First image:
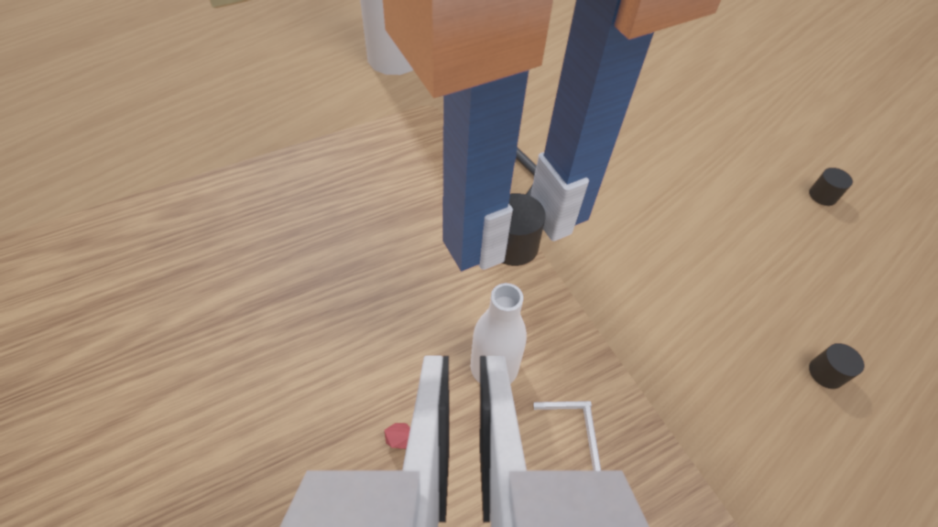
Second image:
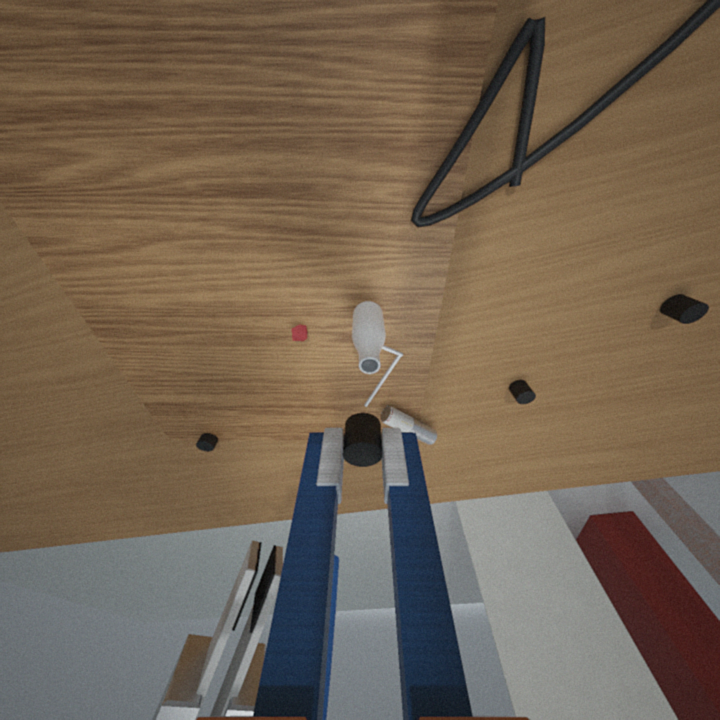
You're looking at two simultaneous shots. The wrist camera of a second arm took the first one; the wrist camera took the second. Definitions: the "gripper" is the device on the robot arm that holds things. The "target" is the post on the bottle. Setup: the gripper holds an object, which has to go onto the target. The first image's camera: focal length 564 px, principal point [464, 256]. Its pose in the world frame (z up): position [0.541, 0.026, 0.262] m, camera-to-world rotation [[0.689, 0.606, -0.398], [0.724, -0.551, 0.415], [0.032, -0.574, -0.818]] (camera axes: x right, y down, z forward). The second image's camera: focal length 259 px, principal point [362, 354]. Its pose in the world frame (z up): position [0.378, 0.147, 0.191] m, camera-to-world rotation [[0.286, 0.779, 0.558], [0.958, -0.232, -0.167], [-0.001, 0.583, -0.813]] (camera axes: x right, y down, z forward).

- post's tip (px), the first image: [507, 296]
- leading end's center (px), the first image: [513, 245]
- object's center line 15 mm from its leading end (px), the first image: [517, 217]
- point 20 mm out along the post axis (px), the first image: [512, 269]
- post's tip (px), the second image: [369, 365]
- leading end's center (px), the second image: [362, 424]
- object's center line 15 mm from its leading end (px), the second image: [362, 451]
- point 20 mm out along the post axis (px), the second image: [370, 388]
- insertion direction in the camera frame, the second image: [0.00, -0.58, 0.81]
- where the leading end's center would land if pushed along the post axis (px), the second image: [362, 370]
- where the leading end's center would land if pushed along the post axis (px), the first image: [502, 307]

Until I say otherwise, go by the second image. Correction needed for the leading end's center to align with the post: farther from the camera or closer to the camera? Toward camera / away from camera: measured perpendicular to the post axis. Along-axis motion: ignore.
closer

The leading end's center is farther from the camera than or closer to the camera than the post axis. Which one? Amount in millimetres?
farther, 3.5 mm

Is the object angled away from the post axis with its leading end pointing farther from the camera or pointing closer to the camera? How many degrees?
farther, 1°

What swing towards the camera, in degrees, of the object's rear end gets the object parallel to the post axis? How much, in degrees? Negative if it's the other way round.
-1
